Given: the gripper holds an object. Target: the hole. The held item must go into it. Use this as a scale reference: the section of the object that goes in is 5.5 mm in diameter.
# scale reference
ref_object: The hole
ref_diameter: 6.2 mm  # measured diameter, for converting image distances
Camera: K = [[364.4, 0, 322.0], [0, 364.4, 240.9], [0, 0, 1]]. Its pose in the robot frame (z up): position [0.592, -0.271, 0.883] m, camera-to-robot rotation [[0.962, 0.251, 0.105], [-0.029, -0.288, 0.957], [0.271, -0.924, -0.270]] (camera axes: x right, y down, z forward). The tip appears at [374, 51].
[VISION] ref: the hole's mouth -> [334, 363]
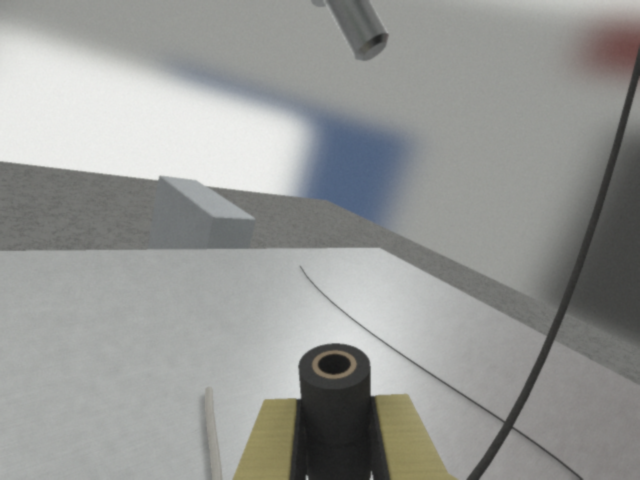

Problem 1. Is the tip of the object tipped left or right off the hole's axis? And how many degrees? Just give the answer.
28 deg right
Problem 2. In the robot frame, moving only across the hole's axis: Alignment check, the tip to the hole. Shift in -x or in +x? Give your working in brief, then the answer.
Move right ≈ -7.7 mm, along [0.94, -0.10, 0.31]
Move away from the camera ≈ -1.1 mm, along [0.09, 0.99, 0.05]
x: -7.7 × 0.94 + -1.1 × 0.09 = -7.3 mm
Answer: -x
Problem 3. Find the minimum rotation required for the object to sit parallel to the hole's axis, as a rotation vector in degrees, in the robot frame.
[15, 26, 6]
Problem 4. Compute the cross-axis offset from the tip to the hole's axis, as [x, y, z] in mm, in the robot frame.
[-7.4, -0.3, -2.5]
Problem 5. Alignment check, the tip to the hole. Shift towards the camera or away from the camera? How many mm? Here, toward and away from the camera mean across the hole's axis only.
1.1 mm towards
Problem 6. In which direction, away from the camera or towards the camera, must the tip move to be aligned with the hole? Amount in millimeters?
1.1 mm towards
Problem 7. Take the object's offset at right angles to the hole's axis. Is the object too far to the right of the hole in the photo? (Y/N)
Y
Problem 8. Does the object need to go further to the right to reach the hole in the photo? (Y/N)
N
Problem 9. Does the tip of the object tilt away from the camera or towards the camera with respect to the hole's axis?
towards
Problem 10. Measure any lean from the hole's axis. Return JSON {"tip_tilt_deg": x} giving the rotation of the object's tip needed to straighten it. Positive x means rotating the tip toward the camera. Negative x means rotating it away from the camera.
{"tip_tilt_deg": -14}
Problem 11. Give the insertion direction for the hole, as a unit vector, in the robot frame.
[0.32, 0.02, -0.95]
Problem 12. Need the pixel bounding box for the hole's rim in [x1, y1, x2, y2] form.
[317, 353, 351, 375]
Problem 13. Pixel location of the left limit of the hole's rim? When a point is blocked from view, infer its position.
[317, 363]
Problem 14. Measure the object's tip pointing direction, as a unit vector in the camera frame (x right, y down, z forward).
[0.49, 0.87, 0.02]
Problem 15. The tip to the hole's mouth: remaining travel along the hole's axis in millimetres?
51.9 mm
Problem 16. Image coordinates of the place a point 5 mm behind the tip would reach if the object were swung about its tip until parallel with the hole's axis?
[374, 11]
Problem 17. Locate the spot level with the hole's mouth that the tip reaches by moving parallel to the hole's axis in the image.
[375, 360]
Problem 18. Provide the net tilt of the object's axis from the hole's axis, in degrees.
31
